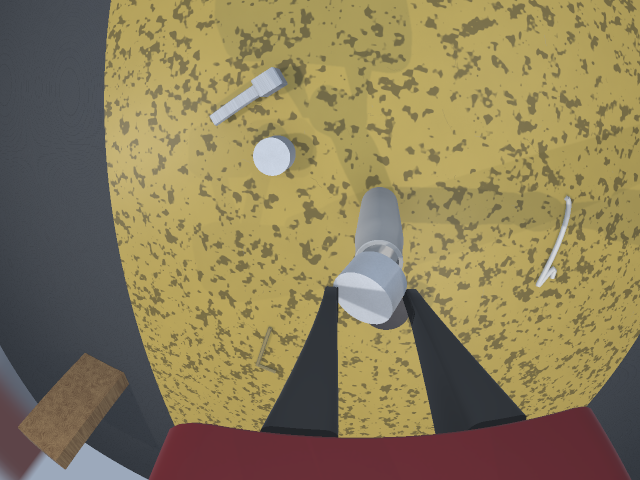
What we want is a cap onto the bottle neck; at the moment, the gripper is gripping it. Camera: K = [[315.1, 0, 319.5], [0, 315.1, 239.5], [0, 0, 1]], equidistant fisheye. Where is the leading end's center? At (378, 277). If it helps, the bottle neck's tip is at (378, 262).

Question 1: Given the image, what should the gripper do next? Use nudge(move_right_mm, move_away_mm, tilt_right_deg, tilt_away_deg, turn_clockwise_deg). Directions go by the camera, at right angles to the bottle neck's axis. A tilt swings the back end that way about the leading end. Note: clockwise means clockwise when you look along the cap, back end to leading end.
nudge(0.0, 0.1, 24, -11, 0)
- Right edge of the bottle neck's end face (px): (402, 263)
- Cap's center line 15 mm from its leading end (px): (364, 295)
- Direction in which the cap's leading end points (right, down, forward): [0.55, -0.51, 0.66]
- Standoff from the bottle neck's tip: 1.56 cm
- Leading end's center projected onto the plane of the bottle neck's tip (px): (378, 262)
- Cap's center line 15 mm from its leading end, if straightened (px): (377, 293)
